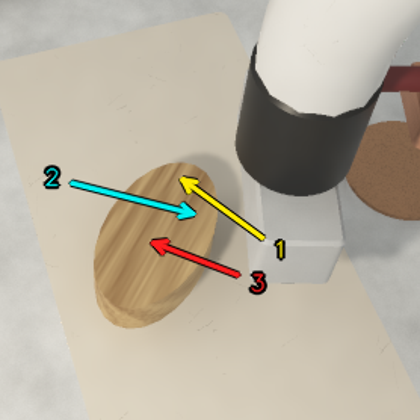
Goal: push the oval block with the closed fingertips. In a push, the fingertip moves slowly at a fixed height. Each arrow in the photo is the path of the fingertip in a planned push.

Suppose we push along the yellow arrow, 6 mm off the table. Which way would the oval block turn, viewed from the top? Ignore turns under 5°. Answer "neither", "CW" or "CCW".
CCW
